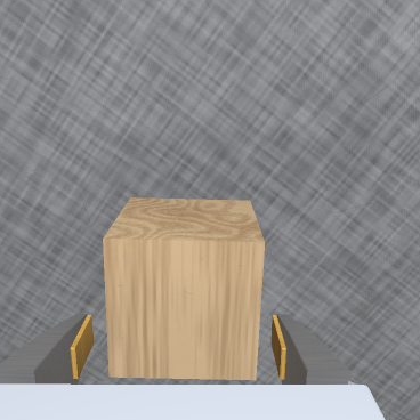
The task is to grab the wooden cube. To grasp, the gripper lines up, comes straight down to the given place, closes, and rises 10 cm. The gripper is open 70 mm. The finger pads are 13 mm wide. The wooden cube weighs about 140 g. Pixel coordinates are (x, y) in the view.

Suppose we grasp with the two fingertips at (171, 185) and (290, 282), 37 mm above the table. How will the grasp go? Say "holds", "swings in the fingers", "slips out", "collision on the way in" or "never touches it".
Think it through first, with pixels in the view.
Way in: clear.
The fingers overlap it by 25 mm from their tips.
They meet a corner or a slope.
That's too steep for friction to hold.
Answer: slips out
